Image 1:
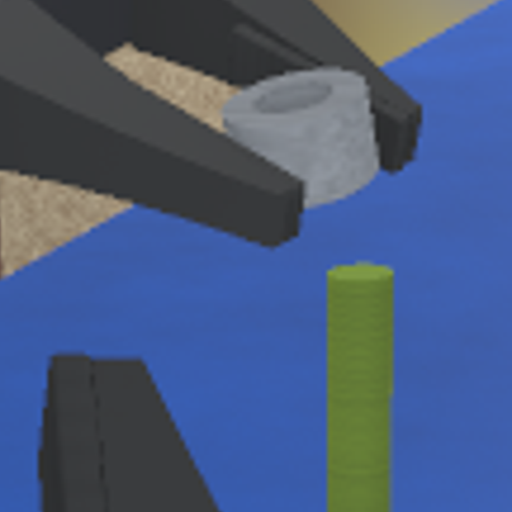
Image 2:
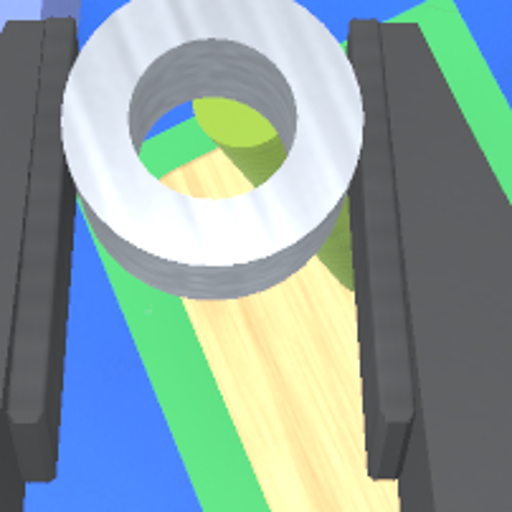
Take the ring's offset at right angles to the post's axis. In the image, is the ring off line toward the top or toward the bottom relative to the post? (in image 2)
Toward the bottom
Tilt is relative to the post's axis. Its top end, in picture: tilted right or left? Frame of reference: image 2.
right
